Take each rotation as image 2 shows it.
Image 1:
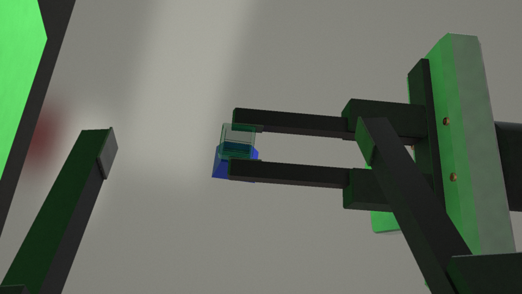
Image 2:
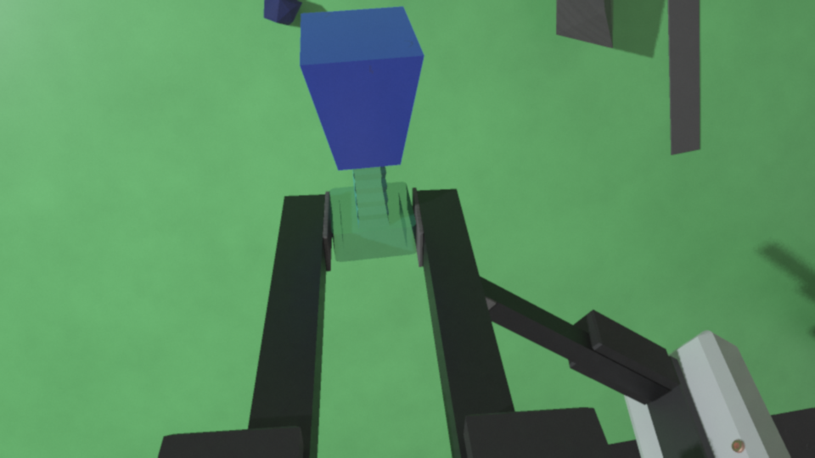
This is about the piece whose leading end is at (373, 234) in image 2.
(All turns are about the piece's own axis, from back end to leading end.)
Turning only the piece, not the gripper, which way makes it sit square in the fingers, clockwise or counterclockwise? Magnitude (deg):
3° clockwise
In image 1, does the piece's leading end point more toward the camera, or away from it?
toward
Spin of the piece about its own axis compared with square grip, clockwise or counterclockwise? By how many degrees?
3° counterclockwise
